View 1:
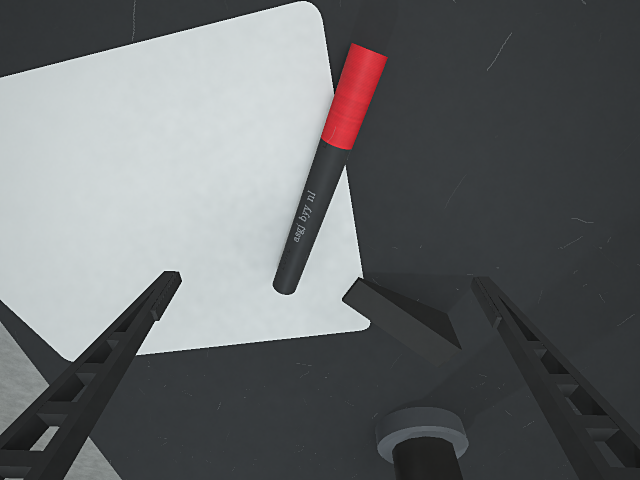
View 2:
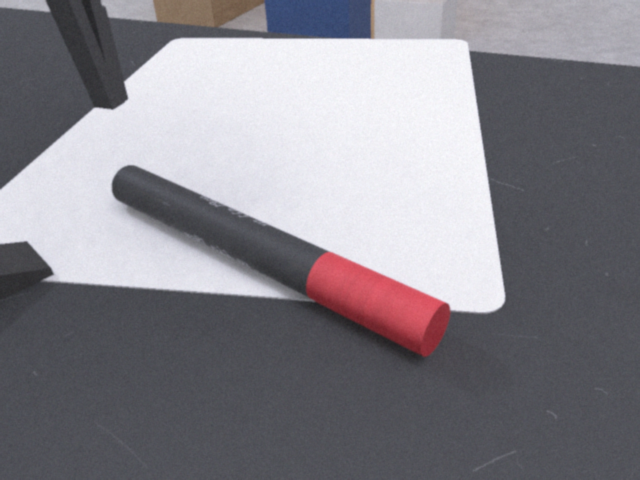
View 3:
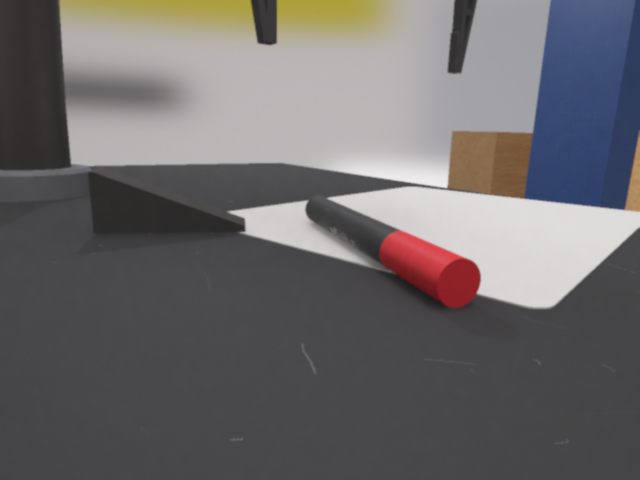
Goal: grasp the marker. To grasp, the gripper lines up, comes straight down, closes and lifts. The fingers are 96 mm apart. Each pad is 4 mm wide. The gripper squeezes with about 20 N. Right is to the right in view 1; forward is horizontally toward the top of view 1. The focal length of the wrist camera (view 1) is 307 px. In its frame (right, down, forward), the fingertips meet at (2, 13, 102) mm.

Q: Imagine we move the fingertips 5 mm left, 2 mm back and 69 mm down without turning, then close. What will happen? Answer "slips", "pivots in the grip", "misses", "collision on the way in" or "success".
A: slips

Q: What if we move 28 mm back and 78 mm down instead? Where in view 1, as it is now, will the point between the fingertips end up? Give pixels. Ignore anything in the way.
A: (325, 225)

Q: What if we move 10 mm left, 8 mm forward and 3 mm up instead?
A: (291, 265)
